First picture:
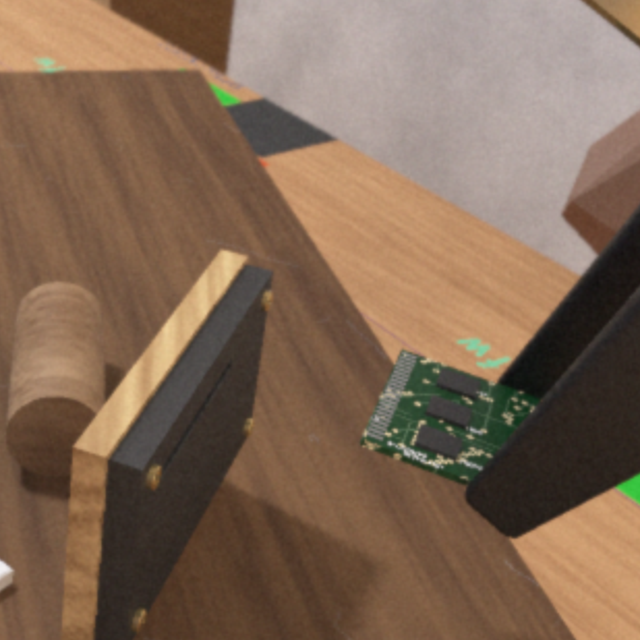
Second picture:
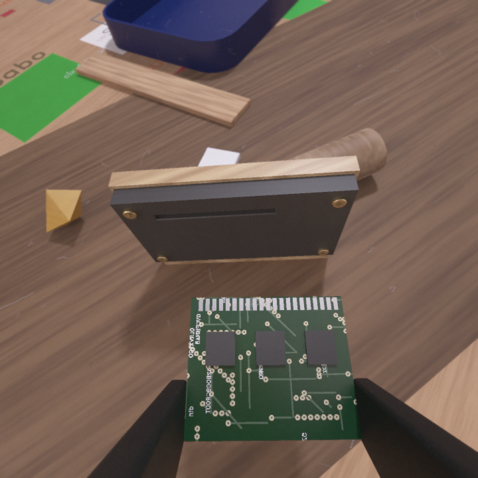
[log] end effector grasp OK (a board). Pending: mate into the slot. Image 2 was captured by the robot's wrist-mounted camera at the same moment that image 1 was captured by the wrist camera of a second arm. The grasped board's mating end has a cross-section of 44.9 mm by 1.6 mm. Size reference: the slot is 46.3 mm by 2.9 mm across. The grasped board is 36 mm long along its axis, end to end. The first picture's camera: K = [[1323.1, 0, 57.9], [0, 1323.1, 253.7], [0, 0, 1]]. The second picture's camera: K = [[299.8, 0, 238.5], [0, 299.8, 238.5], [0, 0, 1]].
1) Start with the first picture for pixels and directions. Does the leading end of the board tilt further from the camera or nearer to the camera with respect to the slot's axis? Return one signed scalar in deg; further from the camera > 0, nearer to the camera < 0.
-3
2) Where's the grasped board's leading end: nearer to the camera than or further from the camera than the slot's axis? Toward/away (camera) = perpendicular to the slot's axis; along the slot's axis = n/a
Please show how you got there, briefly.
The first picture: leading end at [381, 393], slot at [200, 412]
The second picture: leading end at [266, 297], slot at [214, 214]
Let g be the gap along the axis, d the offset away from the first picture's camera, and s the offset downward in the first picture
s ≈ -15.0 mm
In the first picture it looks 36.7 mm out along the axis: 0.98 g + 0.22 d + 0.01 s = 36.7
In the second picture it looks 16.7 mm across the axis (right is positive): 0.91 d - 0.41 s = 16.7
Solving: g = 35.0 mm, d = 11.6 mm
So: further
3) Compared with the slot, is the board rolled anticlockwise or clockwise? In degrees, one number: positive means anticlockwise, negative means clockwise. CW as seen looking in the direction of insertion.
-5
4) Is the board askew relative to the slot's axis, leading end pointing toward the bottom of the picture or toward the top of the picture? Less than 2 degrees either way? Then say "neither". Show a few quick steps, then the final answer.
Leading end at [381, 393]
20 mm back along its center line: [471, 427]
If it were straight, that would be at [474, 419]
The difference has a component of 7.9 px toward the bottom of the picture
At about 4.67 px/mm, that's 7.9 / 4.67 = 1.7 mm
Its back end leans asin(1.7 / 20) = 5° that way, so its leading end points toward the top of the picture
So: up
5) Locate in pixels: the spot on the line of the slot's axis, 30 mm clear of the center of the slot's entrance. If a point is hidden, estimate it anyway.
[334, 452]
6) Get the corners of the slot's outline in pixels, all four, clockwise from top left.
[234, 355], [232, 365], [162, 477], [163, 465]
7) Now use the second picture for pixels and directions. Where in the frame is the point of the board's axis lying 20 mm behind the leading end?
[269, 369]
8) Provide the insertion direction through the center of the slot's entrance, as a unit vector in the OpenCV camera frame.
[0.00, -0.87, 0.49]
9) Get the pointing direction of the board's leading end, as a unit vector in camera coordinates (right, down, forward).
[-0.01, -0.92, 0.40]
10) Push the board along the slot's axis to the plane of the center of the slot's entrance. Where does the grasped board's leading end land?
[261, 203]
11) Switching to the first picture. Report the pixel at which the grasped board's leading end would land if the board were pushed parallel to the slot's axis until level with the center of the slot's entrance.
[229, 351]
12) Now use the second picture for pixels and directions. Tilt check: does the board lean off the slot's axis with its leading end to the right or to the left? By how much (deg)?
1 degree left
